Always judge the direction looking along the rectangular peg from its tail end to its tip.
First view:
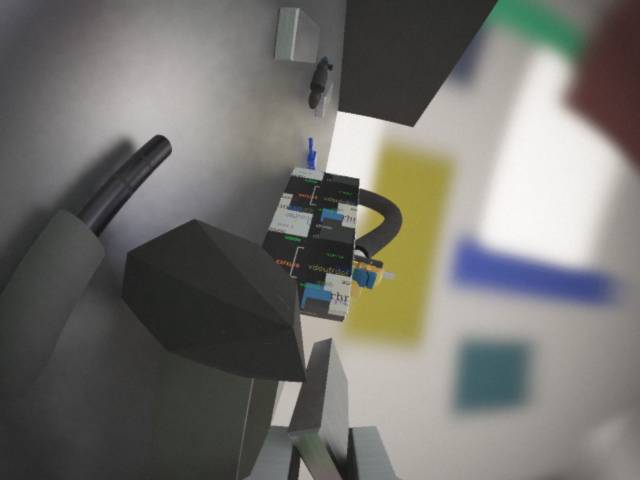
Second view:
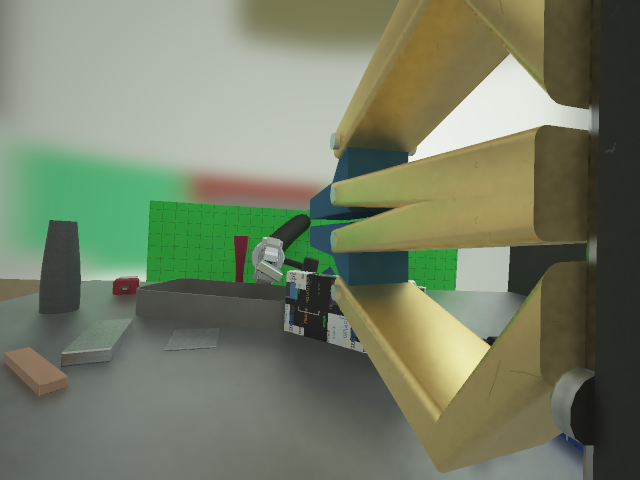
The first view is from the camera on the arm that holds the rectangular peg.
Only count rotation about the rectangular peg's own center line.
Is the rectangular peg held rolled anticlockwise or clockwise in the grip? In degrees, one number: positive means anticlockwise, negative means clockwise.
19
